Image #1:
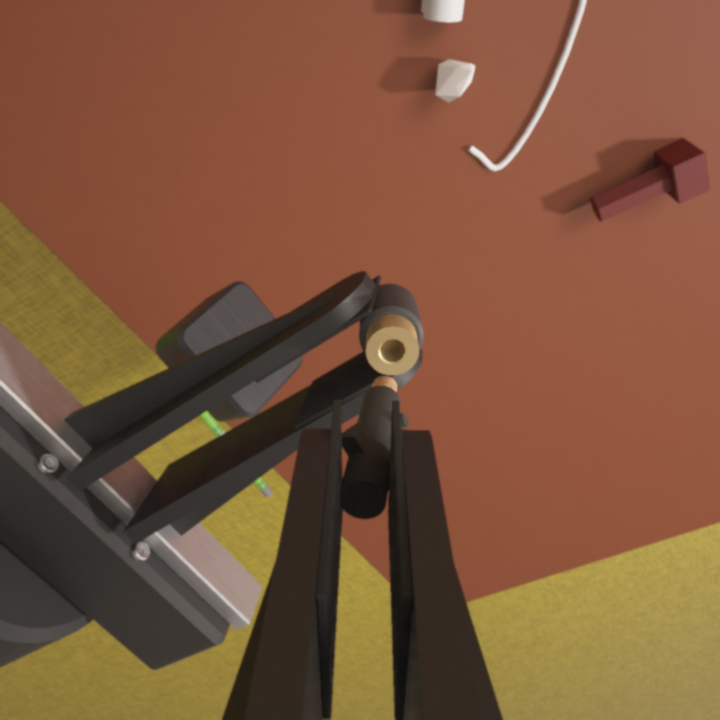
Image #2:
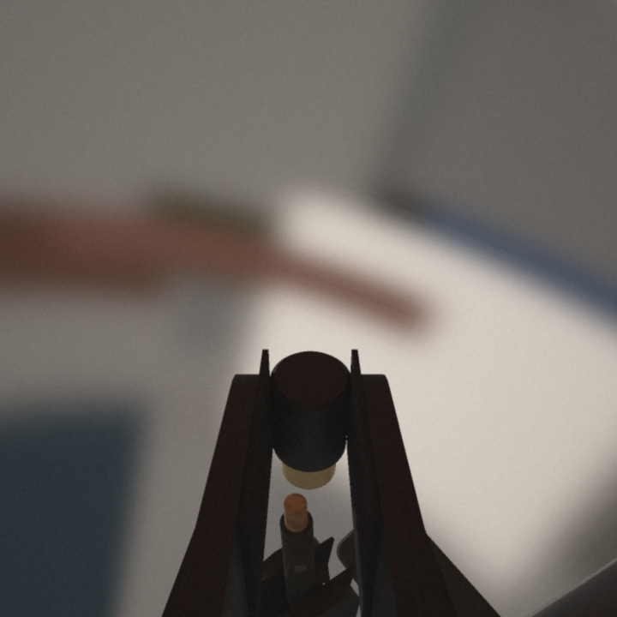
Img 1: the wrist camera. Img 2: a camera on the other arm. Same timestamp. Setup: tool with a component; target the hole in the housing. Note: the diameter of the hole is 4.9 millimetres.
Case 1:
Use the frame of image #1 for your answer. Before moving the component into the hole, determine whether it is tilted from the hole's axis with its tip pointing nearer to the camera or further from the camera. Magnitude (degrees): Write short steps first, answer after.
If it were straight, the component would be seen about 27° from end-on
It's seen about 29° from end-on
Its tail end leans 29 - 27 = 2° further from the camera, so its tip points nearer to the camera
=> Nearer, 2 deg
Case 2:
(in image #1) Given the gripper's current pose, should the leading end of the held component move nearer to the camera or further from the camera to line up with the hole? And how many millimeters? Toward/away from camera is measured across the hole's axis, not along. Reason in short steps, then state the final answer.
Image #1: tip at (385, 386), hole at (392, 351)
Image #2: tip at (295, 502), hole at (308, 465)
Let g be the gap along the axis, d the offset away from image #1's camera, and s the offset to the right in image #1
s ≈ -1.9 mm
In image #1 it looks 6.4 mm out along the axis: 0.4 g + 0.92 d + 0.02 s = 6.4
In image #2 it looks 6.9 mm out along the axis: 0.57 g + 0.43 d - 0.7 s = 6.9
Solving: g = 6.7 mm, d = 4.1 mm
=> Nearer, 4.1 mm
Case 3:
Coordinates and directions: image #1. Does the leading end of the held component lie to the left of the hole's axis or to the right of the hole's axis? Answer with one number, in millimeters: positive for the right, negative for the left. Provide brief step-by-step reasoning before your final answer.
Tip at (385, 386), hole at (392, 351)
Gap along the axis ≈ 6.8 mm
Pushed straight in, it lands at (384, 370)
Its miss has a component of 9.7 px to the left
Scale that way ≈ 5.12 px/mm
Offset = 9.7 / 5.12 = 1.9 mm
=> -1.9
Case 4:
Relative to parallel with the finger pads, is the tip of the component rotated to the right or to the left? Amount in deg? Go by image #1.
Right, 7 deg
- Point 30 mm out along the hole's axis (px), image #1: (399, 432)
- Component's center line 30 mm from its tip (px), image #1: (364, 486)
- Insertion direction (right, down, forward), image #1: [0.02, -0.41, 0.91]
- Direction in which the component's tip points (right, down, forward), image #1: [0.13, -0.43, 0.89]
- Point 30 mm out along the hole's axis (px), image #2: (306, 544)
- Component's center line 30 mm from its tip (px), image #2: (301, 589)
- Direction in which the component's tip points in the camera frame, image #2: [-0.03, -0.85, -0.52]
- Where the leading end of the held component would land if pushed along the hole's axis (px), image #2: (295, 482)
